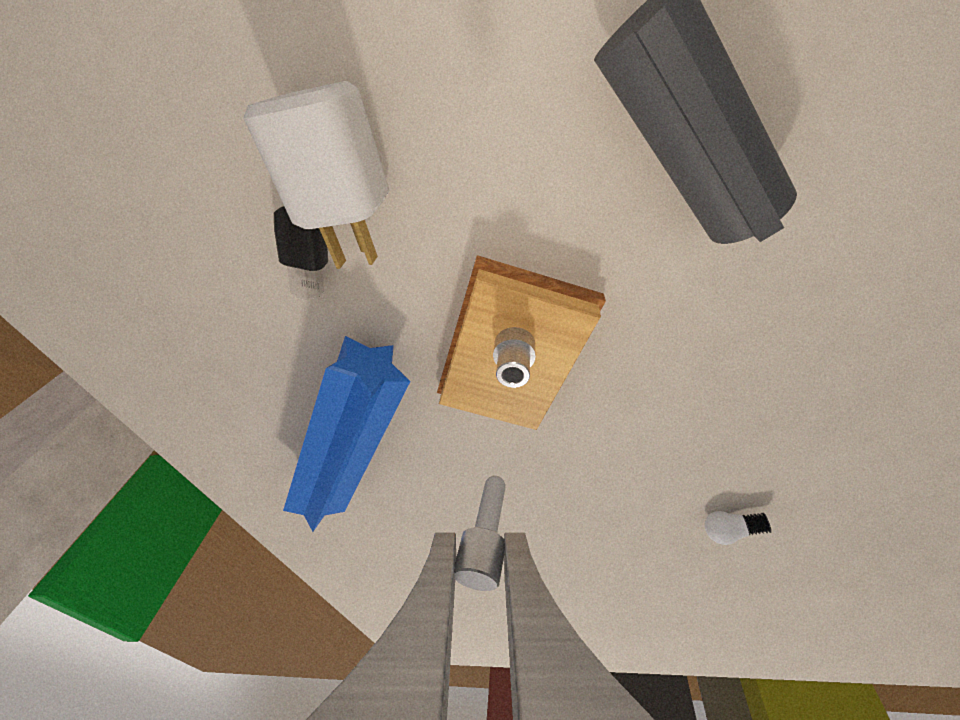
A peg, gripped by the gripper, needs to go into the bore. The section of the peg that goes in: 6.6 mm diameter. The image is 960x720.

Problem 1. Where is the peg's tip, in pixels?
[496, 477]

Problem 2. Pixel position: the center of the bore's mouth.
[512, 375]

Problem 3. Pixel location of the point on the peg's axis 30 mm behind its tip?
[476, 575]

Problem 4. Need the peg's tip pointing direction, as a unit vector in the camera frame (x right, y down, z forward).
[0.21, -0.64, 0.74]

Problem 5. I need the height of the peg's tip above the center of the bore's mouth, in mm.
43 mm

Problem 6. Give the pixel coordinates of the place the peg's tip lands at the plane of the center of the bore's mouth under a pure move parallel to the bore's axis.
[504, 385]

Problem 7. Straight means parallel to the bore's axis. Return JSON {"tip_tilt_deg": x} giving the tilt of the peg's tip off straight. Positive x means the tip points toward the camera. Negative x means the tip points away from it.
{"tip_tilt_deg": 2}

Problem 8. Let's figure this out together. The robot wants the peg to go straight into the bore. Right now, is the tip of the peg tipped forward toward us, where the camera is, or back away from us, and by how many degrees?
Forward toward us, 2 degrees.

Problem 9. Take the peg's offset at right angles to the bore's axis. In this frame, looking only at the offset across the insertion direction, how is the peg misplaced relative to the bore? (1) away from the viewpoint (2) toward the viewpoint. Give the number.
1

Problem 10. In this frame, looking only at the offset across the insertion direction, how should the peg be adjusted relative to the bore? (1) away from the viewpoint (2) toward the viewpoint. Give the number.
2

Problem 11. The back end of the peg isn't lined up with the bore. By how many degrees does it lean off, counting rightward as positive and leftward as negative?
-6°

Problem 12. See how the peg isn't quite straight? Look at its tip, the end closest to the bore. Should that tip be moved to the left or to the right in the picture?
Left

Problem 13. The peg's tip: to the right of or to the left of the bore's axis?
Left

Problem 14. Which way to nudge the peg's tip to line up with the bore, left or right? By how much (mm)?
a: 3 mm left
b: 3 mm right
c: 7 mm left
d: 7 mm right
b
